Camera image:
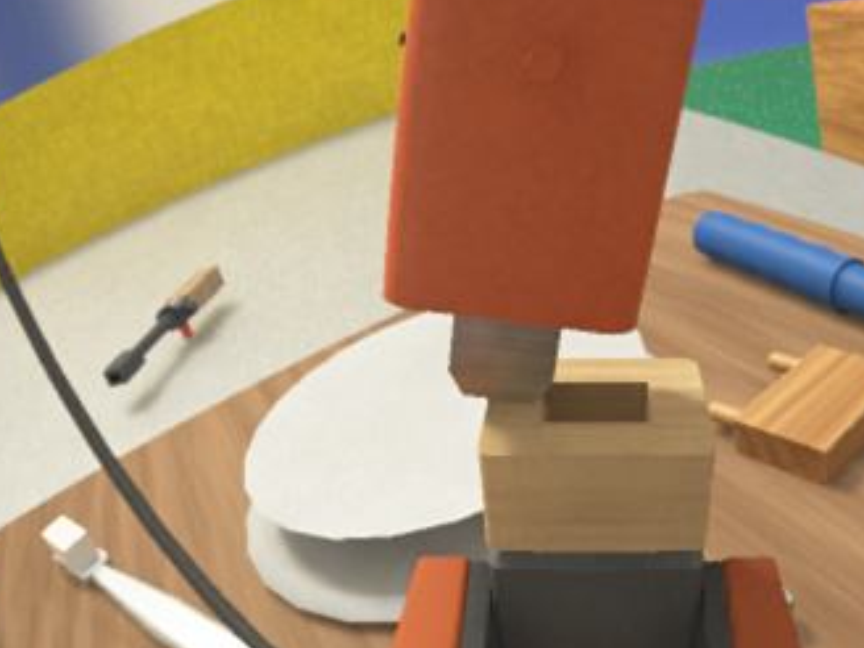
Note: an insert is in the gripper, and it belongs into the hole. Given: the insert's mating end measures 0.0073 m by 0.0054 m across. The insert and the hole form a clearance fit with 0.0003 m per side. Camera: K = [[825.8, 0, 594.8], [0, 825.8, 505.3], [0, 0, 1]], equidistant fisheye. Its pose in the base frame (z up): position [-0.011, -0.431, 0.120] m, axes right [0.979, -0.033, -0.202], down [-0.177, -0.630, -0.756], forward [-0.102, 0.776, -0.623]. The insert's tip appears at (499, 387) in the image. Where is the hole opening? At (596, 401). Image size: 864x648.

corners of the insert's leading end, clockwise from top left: (467, 372), (534, 380), (533, 404), (462, 395)
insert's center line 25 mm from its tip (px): (550, 37)
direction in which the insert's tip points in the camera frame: [-0.17, 0.81, 0.57]
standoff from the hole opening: 0.9 mm
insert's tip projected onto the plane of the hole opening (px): (500, 399)
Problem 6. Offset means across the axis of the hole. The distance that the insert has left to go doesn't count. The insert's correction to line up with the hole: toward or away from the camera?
Toward
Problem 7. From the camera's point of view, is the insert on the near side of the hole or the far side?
The far side.
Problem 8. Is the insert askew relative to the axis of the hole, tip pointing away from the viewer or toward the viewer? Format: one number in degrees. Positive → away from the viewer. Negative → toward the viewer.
-1
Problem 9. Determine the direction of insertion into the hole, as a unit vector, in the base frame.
[-0.20, -0.04, -0.98]
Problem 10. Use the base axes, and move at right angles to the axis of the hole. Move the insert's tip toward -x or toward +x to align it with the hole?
+x
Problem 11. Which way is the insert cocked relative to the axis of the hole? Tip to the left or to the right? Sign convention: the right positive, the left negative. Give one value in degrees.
-10
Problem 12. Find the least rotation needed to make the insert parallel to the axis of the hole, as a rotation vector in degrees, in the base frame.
[1, -10, 0]
